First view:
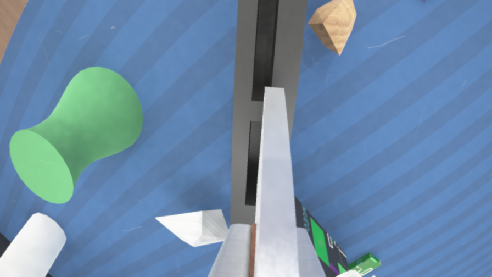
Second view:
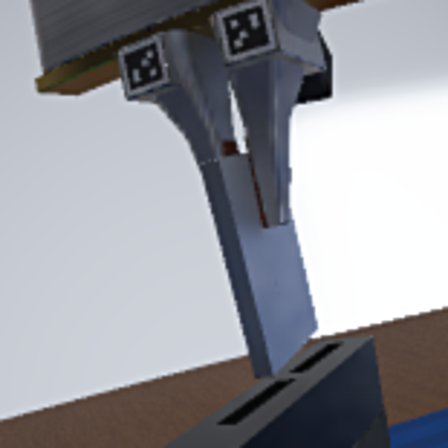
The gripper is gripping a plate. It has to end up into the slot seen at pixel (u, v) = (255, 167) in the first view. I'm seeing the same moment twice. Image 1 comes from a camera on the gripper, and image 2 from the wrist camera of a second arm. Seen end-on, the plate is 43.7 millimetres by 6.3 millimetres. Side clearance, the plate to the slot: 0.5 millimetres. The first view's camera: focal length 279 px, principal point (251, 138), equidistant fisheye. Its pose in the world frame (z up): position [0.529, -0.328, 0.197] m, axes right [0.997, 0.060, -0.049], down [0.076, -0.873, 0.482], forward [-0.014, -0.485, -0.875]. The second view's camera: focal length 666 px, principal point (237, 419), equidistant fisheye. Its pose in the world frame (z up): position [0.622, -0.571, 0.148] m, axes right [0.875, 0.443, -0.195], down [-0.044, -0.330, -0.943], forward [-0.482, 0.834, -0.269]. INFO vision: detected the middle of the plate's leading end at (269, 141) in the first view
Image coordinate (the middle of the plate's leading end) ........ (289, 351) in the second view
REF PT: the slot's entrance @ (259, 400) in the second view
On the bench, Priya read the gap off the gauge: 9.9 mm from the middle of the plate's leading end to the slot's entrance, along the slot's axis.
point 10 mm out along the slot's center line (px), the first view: (254, 181)
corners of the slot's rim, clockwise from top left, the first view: (250, 120), (268, 122), (259, 206), (244, 205)
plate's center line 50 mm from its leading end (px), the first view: (267, 263)
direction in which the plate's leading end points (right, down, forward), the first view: [0.06, -0.58, 0.81]
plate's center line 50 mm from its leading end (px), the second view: (252, 200)
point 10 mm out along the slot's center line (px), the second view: (253, 368)
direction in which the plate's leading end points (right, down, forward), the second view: [0.25, 0.90, 0.36]
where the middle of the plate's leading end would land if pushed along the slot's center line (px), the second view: (295, 381)
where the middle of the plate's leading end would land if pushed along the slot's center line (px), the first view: (269, 129)
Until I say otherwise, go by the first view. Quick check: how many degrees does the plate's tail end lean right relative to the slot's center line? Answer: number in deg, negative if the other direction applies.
-0.5
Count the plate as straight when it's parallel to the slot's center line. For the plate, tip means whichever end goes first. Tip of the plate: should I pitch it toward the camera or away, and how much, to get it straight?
Away, 6.4°
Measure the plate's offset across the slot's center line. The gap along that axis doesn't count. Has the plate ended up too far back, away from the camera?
No
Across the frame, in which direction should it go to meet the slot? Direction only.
left
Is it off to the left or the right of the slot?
right
